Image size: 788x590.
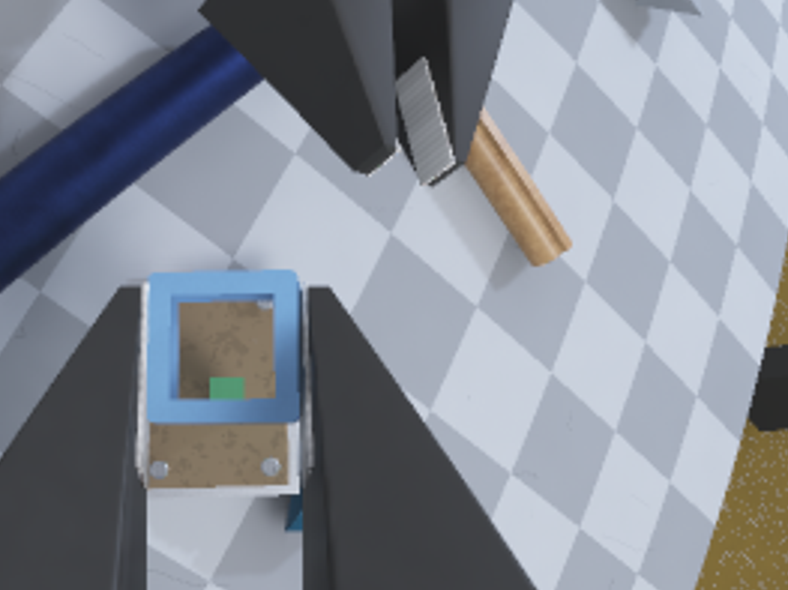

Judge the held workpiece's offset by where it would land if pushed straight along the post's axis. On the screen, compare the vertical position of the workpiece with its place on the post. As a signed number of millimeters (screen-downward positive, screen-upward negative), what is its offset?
-3.1 mm
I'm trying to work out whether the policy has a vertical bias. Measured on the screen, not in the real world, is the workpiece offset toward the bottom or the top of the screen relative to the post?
Top
